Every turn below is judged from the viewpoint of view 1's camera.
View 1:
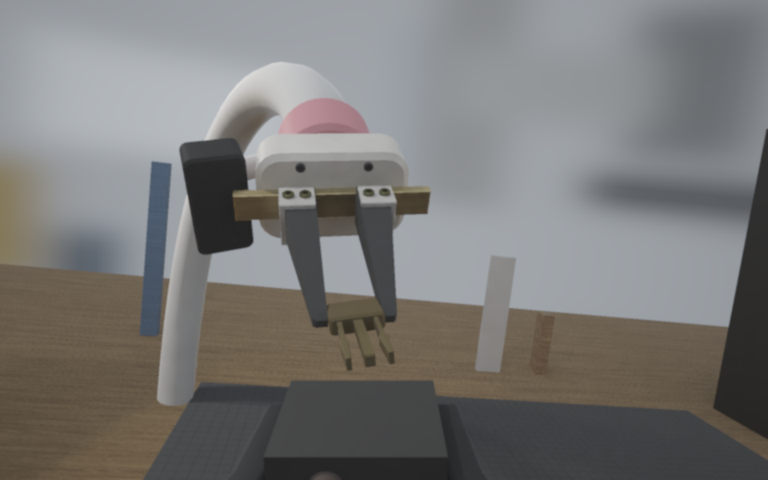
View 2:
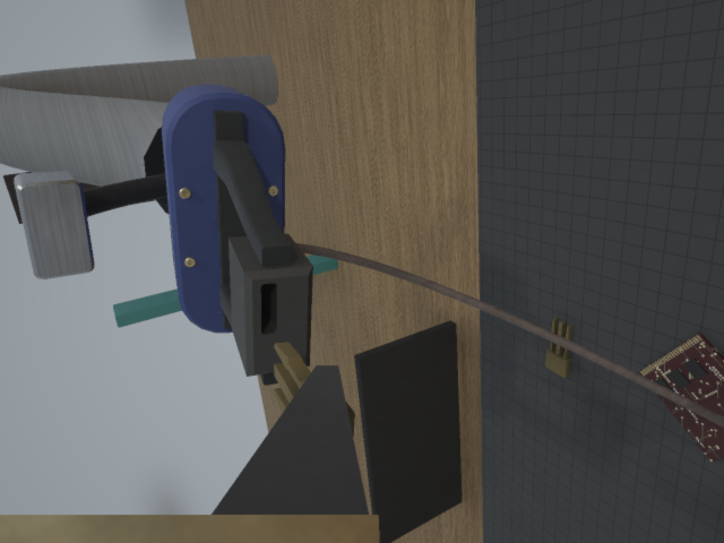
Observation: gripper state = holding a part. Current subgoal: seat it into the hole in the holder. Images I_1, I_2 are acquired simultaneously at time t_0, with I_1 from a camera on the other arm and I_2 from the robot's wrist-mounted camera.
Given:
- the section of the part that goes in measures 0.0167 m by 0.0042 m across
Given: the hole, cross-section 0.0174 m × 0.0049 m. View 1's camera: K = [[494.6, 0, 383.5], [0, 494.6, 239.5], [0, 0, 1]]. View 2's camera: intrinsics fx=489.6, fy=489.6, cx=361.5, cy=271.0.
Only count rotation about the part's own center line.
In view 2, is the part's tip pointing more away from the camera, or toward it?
Away
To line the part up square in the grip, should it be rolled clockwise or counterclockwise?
Clockwise
